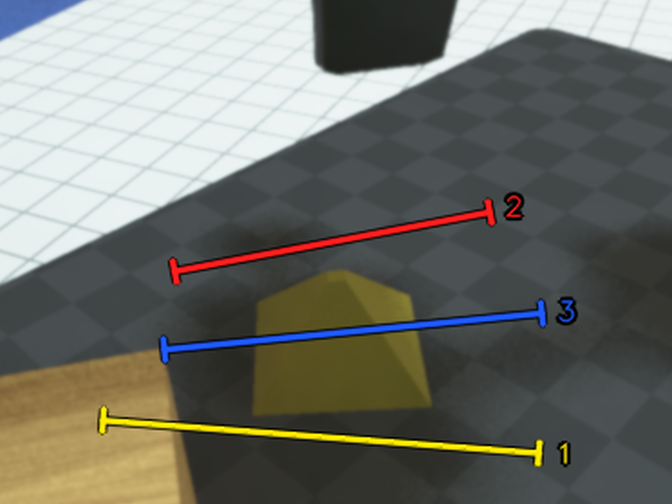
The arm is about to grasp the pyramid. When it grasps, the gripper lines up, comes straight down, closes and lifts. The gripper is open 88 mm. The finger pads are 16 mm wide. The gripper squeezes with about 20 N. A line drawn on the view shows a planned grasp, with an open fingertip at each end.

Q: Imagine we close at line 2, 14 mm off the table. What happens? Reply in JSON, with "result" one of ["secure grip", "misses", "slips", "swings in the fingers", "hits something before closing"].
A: {"result": "misses"}
